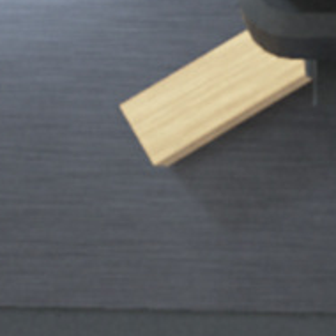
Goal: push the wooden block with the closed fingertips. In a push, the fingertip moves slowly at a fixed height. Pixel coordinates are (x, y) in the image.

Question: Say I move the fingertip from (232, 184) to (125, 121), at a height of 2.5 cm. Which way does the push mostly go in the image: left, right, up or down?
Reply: left

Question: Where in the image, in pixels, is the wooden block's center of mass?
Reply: (224, 89)

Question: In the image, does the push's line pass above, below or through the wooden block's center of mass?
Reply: Below it

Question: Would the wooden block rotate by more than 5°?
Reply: Yes
